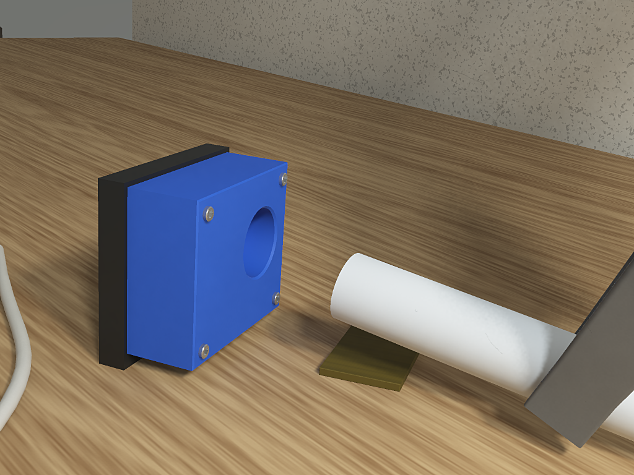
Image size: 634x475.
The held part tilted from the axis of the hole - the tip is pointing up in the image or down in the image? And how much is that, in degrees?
Up, 8.8 degrees
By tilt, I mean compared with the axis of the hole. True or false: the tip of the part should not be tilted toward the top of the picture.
True
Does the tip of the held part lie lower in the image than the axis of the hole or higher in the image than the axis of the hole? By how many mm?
Lower, 8.7 mm
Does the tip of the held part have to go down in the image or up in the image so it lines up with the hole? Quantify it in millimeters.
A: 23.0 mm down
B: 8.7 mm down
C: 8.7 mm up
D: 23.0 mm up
C
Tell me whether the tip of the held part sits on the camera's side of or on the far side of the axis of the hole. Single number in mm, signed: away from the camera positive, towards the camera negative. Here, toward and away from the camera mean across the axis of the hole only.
-5.0
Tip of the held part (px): x=347, y=285
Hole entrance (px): x=260, y=243
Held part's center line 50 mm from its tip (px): x=479, y=337
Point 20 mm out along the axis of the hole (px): x=309, y=253
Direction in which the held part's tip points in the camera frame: [-0.87, -0.32, 0.38]
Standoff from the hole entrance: 38.4 mm
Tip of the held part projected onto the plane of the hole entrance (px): x=250, y=265
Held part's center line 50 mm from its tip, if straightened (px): x=486, y=315
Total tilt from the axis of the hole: 8.9 degrees
